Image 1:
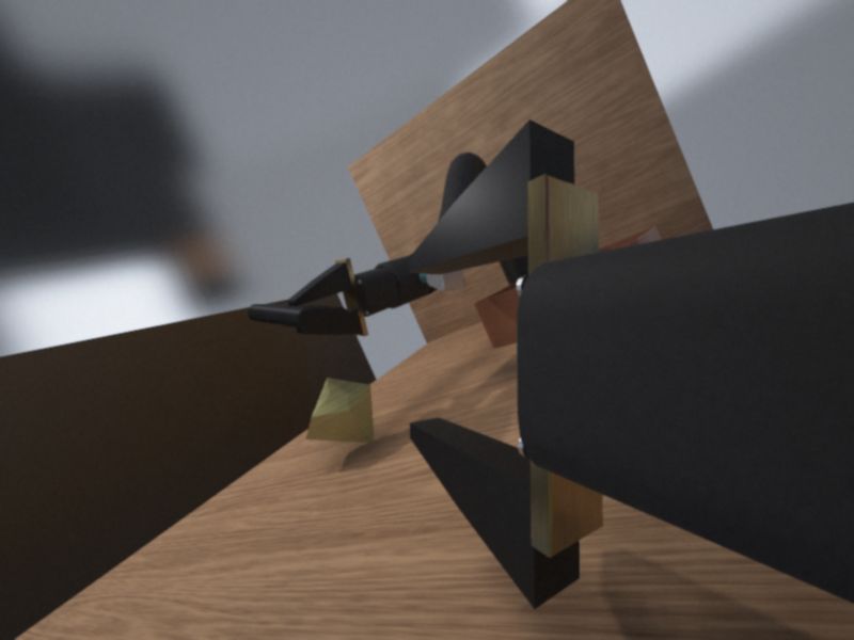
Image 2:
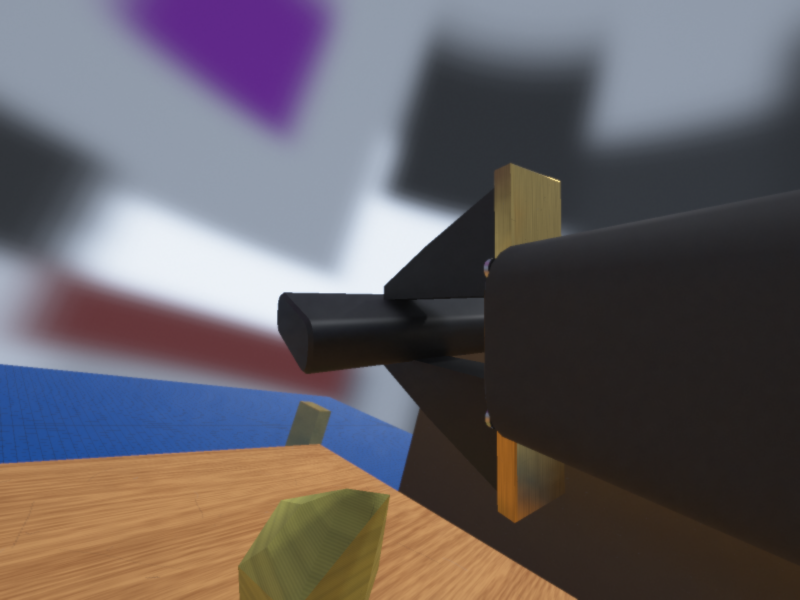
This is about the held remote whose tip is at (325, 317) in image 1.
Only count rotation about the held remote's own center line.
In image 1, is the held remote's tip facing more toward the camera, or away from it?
Toward
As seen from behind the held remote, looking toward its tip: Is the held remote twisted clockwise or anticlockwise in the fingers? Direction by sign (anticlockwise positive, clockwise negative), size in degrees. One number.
16
